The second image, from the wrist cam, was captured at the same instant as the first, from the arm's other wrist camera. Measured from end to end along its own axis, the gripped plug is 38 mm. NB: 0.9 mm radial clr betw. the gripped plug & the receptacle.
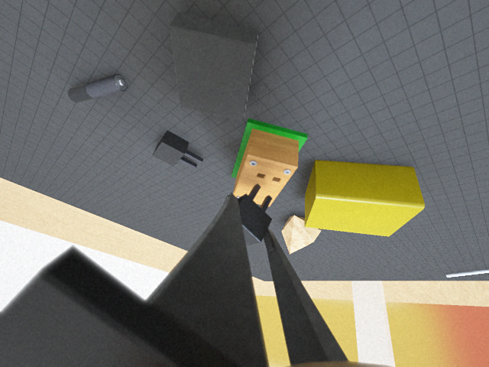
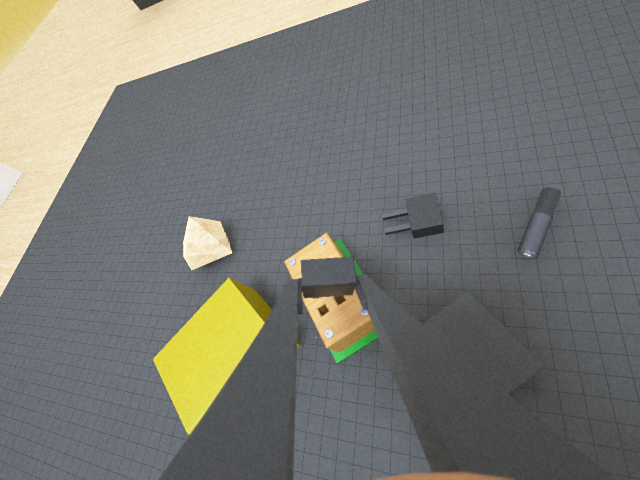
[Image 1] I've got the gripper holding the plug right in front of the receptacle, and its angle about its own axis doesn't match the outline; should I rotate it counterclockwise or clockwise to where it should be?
Rotate it 24° counterclockwise.
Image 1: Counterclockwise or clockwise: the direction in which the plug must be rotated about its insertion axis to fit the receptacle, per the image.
counterclockwise
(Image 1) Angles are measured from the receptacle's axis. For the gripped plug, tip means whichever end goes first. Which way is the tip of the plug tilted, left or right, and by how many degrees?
Right, 17 degrees
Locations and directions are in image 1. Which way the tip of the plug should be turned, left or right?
It should be turned to the left.
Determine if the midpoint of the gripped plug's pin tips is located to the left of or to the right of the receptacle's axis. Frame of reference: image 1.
Left
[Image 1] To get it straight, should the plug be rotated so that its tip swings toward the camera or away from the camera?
Toward the camera
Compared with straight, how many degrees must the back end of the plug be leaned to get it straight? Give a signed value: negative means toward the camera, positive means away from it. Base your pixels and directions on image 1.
+14°
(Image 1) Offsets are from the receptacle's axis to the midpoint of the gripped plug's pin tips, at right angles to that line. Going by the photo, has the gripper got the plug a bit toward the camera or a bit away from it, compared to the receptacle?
A bit away from the camera, 1.4 mm.
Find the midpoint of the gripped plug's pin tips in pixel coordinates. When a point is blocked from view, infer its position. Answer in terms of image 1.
(263, 191)
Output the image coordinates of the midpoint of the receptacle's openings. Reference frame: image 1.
(268, 178)
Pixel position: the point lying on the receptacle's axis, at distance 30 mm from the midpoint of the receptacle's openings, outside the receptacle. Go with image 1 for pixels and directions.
(264, 215)
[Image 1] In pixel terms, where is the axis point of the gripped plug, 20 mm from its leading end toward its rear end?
(252, 211)
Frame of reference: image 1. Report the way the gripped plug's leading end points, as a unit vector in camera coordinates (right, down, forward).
[0.43, -0.62, 0.66]
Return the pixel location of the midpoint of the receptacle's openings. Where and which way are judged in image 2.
(331, 304)
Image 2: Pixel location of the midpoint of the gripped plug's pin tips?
(326, 294)
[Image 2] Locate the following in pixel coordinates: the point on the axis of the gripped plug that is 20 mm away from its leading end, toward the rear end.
(327, 283)
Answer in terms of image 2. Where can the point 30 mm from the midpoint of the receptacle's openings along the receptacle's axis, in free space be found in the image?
(312, 290)
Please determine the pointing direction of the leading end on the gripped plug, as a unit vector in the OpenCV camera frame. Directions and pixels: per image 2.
[0.00, 0.46, 0.89]
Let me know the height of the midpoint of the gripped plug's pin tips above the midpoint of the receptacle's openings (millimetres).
11.2
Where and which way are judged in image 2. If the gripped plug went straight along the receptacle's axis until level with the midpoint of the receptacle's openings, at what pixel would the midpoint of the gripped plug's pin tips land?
(332, 299)
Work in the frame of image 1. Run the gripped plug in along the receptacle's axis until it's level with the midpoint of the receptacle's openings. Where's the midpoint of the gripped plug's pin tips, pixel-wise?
(265, 178)
